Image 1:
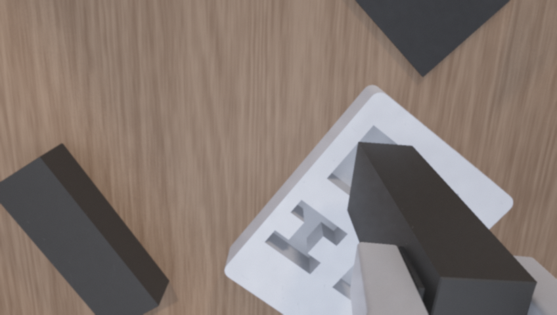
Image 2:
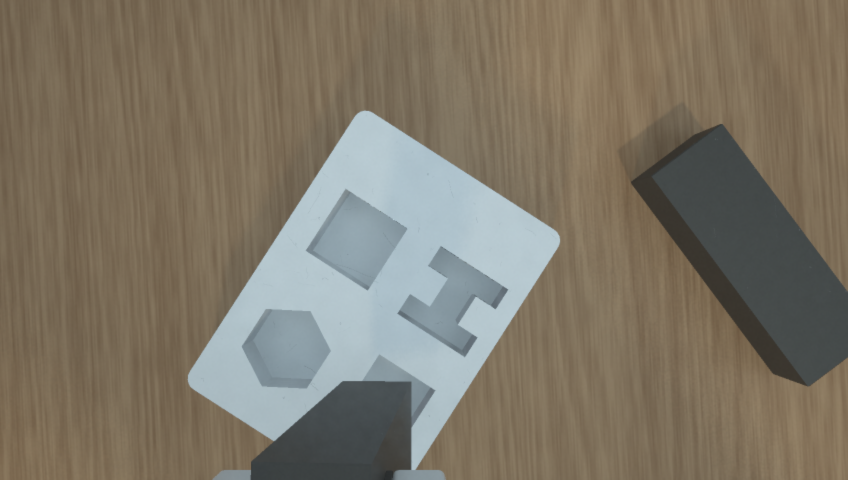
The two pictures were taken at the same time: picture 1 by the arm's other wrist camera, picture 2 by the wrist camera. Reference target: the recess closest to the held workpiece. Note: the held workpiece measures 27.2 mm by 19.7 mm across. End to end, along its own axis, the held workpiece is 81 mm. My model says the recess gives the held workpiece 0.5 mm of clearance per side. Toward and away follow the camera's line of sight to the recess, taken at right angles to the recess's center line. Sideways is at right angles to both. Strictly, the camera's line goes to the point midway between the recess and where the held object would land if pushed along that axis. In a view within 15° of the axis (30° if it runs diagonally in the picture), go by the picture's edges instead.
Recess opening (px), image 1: (369,167)
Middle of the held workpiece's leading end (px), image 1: (378,178)
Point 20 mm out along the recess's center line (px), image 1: (378,186)
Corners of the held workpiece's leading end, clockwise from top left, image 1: (357,141), (412,145), (398,213), (346,209)
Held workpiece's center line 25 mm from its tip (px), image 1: (397,210)
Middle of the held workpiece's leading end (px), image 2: (377,429)
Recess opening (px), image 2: (382,410)
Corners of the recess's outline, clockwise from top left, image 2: (379,354), (435,390), (386,467), (329,431)
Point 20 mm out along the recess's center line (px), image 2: (378,429)
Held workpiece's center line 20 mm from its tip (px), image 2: (366,448)
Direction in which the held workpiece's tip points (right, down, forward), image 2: [0.06, 0.05, 1.00]
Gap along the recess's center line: 15 mm
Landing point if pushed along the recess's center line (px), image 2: (380,415)
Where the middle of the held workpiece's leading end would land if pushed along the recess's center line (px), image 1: (371,164)

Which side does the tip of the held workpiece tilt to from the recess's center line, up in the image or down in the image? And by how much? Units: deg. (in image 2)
Down, 3°

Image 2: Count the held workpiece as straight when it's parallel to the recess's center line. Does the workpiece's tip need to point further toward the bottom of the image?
No

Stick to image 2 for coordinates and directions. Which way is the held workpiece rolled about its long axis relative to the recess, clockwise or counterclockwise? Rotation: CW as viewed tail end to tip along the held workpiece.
Counterclockwise

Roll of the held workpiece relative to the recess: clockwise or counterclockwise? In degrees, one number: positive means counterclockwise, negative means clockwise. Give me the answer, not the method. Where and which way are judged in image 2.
33

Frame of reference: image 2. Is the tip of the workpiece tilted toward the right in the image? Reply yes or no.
yes

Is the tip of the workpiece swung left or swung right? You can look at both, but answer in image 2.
It's swung right.

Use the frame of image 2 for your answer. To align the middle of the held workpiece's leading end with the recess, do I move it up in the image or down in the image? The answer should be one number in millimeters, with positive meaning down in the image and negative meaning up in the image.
-1

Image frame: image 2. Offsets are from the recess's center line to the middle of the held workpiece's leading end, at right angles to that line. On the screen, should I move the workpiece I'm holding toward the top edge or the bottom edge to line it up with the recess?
top

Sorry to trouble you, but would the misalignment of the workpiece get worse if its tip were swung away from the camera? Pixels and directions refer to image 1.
No

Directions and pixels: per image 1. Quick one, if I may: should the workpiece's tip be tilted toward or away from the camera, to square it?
Away
